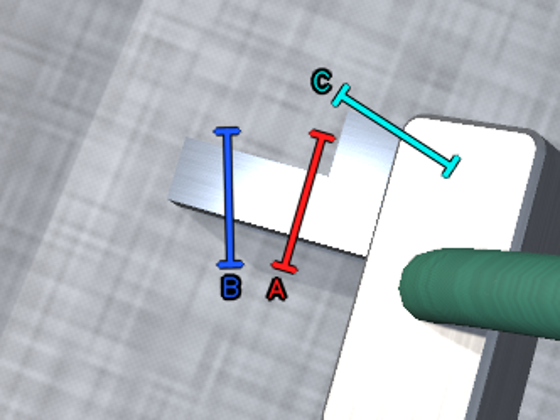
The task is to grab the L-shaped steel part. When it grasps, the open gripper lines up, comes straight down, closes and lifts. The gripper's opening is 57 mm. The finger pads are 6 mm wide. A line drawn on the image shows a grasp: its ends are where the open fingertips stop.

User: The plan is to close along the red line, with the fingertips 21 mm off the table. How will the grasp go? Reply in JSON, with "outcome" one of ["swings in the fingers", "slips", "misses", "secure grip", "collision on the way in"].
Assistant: {"outcome": "secure grip"}
